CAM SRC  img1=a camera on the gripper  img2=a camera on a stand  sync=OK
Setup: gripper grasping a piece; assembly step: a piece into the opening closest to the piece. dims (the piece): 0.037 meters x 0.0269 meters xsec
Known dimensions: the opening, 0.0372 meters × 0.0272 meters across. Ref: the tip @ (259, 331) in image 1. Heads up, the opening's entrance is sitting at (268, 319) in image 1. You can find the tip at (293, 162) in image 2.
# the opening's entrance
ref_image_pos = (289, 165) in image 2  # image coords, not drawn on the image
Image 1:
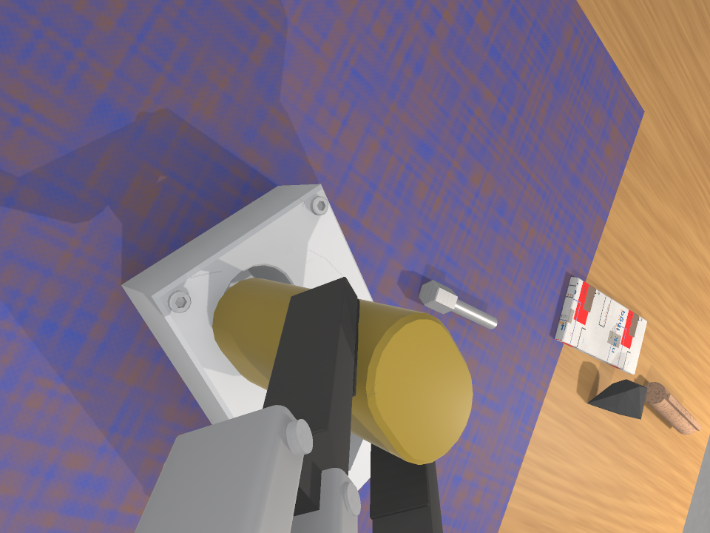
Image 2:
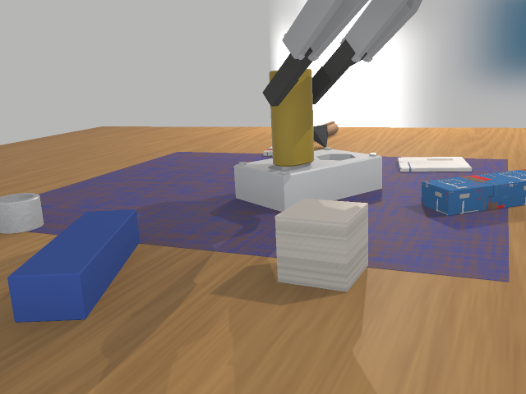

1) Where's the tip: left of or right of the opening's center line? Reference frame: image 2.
Right

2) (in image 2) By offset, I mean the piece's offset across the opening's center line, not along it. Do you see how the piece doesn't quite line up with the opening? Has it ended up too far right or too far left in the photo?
It's ended up too far right.

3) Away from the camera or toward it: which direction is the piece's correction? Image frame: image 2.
Away from the camera.

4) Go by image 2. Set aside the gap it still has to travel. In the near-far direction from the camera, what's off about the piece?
It's too near the camera.

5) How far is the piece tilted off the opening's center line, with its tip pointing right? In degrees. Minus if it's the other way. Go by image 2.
0

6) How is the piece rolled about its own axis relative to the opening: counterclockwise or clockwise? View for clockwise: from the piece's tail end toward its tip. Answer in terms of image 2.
Counterclockwise

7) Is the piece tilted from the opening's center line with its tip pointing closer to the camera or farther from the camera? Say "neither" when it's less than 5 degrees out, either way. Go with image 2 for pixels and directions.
neither
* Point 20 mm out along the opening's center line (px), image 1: (301, 330)
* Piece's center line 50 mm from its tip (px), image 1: (357, 366)
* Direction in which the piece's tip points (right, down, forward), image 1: [-0.62, -0.09, 0.78]
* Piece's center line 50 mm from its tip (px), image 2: (291, 101)
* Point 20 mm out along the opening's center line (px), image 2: (288, 141)
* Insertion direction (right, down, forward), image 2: [0.05, 0.97, 0.24]
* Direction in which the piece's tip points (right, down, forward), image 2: [0.05, 0.97, 0.24]
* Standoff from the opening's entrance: 3.1 mm
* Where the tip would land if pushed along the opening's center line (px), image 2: (293, 166)
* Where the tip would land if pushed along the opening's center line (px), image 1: (254, 329)

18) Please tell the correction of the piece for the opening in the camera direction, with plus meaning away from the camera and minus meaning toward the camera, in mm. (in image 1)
+3.5 mm
